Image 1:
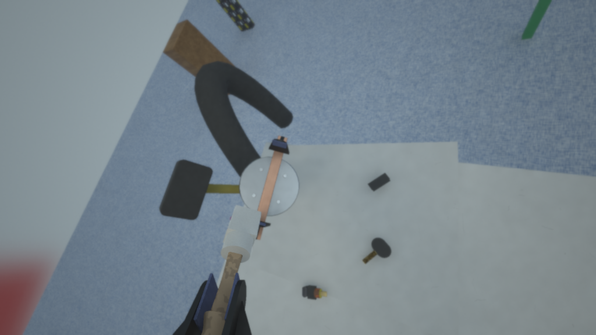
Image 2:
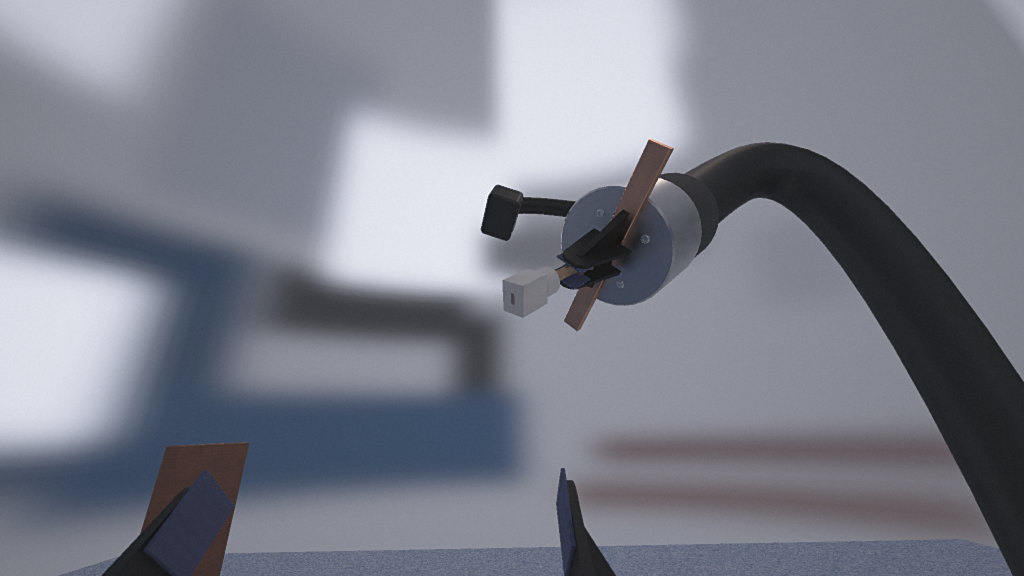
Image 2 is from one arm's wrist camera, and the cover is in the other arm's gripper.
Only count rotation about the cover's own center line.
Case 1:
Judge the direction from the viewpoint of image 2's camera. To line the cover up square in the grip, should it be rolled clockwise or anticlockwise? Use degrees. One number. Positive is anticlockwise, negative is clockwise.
-21.8
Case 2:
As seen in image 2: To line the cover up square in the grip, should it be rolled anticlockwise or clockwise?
Clockwise
